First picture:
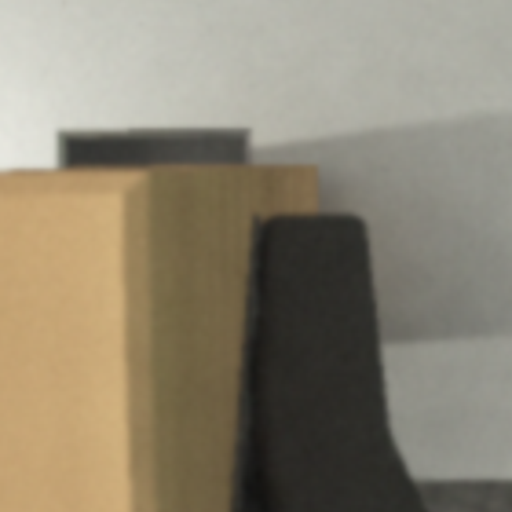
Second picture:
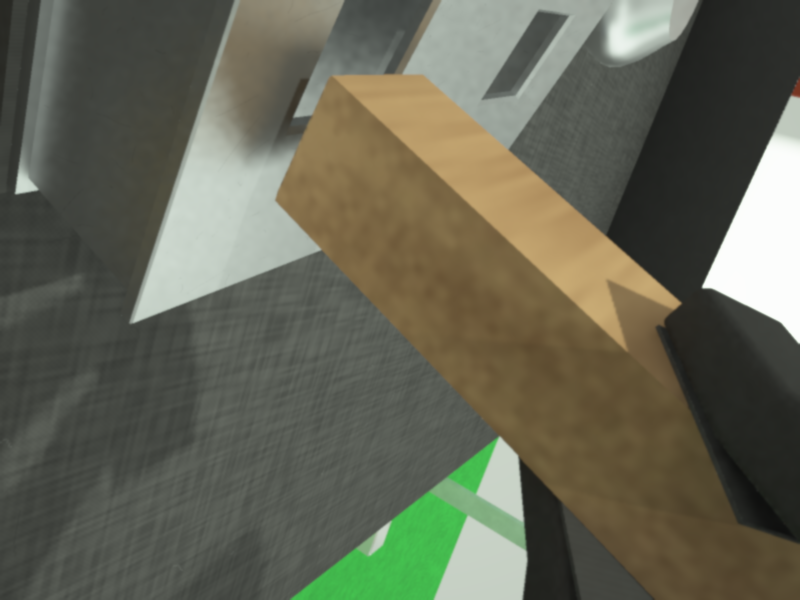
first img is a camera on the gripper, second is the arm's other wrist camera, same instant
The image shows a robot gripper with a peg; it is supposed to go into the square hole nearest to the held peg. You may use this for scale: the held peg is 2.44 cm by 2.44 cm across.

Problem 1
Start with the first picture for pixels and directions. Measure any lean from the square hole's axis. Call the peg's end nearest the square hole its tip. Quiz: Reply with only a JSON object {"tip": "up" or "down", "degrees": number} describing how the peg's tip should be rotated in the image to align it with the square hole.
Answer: {"tip": "down", "degrees": 2.5}
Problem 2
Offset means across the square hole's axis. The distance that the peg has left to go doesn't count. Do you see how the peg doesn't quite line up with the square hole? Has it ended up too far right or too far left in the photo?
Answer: It's ended up too far right.
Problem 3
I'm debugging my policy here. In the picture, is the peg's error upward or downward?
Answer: Downward
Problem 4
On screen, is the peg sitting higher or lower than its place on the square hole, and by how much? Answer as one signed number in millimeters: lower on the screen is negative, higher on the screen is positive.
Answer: -4.0 mm
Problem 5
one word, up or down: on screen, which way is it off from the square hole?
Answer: down
